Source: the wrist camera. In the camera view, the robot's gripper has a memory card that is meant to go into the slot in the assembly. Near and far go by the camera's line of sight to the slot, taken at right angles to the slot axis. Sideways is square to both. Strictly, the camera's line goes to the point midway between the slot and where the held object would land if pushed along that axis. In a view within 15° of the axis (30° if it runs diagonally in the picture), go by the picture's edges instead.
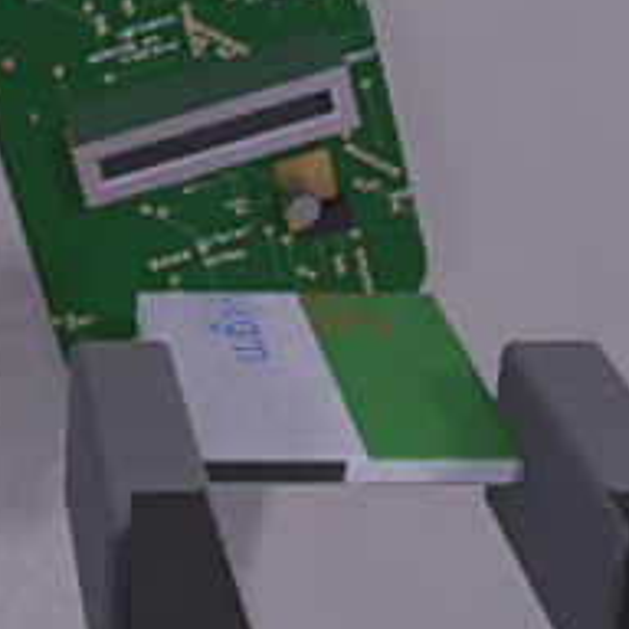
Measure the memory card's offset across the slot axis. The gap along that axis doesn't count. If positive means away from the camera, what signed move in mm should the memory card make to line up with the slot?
+3 mm
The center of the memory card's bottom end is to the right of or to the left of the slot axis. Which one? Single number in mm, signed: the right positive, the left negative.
0
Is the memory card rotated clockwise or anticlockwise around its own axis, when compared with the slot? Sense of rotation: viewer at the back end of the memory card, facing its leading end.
Clockwise
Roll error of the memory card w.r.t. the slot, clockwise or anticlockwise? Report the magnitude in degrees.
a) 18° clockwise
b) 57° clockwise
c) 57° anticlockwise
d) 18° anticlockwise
a
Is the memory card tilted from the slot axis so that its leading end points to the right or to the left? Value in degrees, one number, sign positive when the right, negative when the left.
0
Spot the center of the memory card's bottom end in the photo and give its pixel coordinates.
(283, 304)
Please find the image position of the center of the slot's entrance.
(216, 137)
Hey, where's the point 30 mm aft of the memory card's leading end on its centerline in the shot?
(349, 459)
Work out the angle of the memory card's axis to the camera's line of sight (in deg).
23°
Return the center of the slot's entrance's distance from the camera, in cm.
24.9 cm
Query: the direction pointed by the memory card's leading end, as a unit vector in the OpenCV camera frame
[0.00, -0.43, 0.90]
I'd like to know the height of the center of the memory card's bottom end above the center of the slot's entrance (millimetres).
52 mm
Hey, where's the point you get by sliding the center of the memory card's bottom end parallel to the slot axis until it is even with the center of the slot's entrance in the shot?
(203, 116)
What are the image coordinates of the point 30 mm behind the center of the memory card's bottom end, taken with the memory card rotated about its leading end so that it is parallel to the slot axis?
(349, 459)
